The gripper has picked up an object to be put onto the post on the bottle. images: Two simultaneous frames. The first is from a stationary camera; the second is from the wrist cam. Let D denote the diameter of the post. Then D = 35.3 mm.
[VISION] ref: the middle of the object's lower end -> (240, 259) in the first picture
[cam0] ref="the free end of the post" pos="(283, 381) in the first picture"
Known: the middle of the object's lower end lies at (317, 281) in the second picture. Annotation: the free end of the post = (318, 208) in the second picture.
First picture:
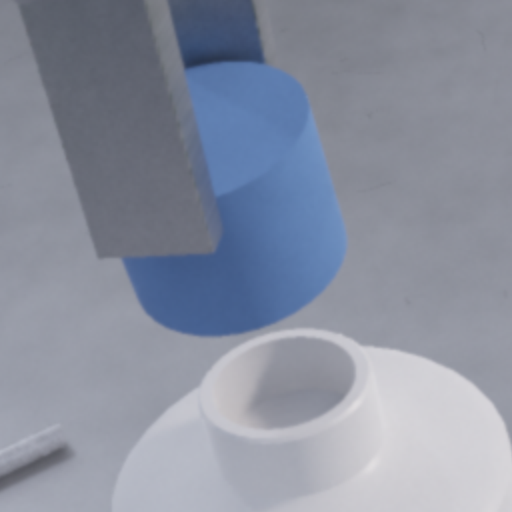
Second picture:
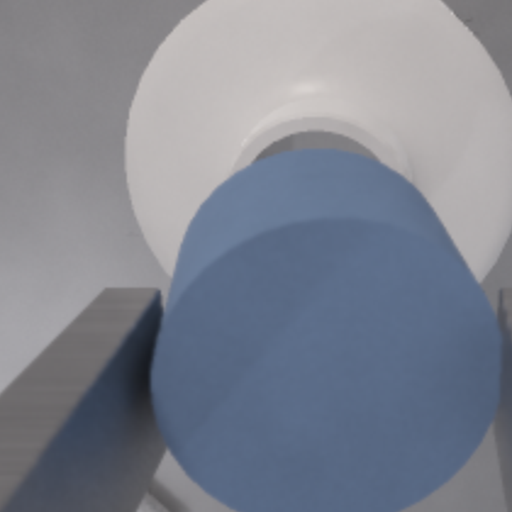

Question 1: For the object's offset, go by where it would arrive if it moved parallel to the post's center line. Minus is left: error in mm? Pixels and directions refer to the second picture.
2.3 mm
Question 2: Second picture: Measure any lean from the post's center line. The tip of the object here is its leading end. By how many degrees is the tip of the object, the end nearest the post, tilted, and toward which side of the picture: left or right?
8° to the left
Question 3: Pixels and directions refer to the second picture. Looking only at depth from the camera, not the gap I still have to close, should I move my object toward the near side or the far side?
Toward the near side.
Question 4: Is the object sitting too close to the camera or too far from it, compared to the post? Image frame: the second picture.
Too far
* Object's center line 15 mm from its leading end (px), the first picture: (218, 198)
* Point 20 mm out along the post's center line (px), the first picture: (262, 299)
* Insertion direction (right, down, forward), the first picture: [0.23, 0.84, 0.50]
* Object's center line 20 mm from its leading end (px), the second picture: (327, 342)
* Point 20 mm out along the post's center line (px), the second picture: (309, 246)
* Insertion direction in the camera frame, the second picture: [-0.03, -0.34, 0.94]
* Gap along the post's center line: 30.7 mm
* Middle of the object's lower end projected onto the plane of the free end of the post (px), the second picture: (329, 217)
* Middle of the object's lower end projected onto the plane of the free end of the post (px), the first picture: (273, 387)
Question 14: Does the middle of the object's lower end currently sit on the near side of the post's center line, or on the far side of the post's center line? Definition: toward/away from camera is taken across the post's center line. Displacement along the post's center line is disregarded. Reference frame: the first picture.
Near side
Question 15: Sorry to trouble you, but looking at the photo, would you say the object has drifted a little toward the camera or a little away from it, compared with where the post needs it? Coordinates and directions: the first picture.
toward
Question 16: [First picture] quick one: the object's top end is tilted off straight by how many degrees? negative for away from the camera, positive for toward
+7°
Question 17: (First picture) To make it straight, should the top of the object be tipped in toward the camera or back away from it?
It should be tipped 7 degrees back away from the camera.
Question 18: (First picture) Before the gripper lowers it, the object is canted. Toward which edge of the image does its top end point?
Left
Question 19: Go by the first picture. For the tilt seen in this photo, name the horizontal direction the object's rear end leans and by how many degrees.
Left, 4°
